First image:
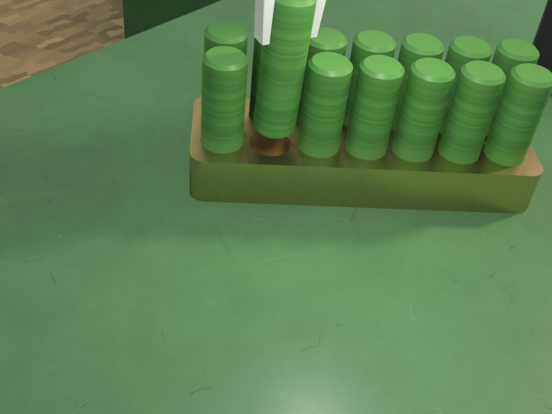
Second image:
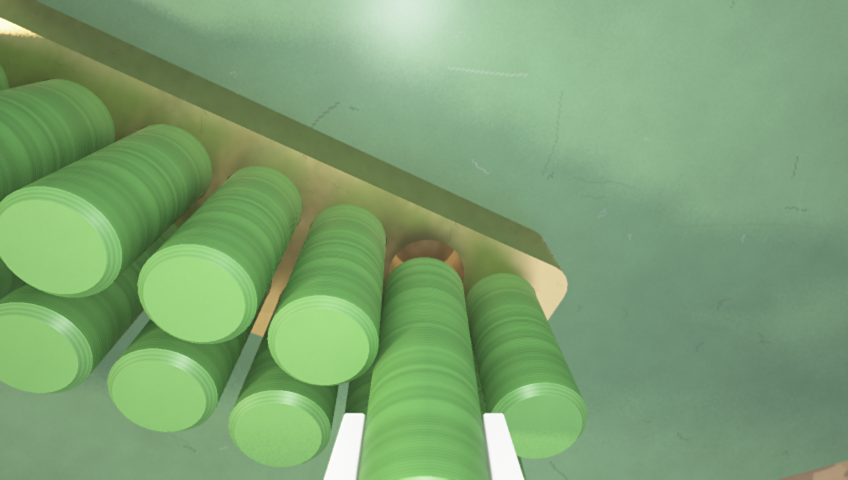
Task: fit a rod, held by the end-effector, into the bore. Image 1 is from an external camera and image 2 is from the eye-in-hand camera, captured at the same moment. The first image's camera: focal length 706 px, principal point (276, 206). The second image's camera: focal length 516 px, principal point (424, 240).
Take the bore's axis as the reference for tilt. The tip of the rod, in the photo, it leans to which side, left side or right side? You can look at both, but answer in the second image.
right
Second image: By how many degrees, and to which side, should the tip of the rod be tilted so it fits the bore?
2.0° to the left
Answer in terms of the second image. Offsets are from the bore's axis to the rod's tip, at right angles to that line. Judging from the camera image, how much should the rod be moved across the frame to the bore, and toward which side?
1 mm toward the right
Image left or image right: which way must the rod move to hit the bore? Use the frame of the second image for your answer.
Image right
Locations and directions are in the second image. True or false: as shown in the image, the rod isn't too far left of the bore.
False
